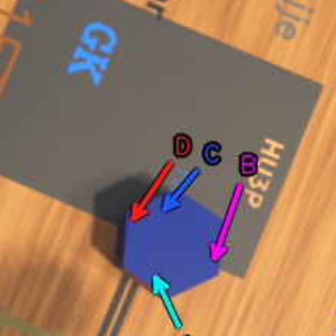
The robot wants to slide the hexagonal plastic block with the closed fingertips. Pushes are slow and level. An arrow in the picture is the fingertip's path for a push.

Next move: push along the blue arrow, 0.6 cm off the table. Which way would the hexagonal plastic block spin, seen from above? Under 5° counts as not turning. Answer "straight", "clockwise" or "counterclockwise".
counterclockwise
